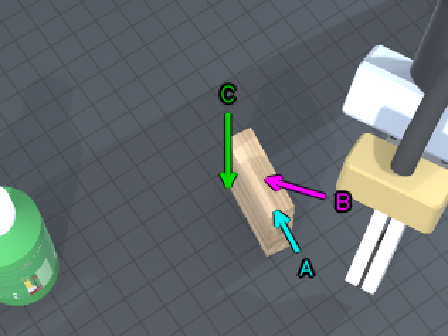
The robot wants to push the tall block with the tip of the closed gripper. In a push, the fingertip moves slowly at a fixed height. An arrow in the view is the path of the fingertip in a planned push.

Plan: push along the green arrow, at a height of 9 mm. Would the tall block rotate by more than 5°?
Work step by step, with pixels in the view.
The push goes from [227, 114] to [228, 185].
In the view, it goes mostly down.
The center of mass is at [259, 193]. Projected to the push's height, it's at [258, 208].
The push's line passes left of the center of mass.
Pushing down, left of the center of mass, turns it counterclockwise.
Answer: Yes.
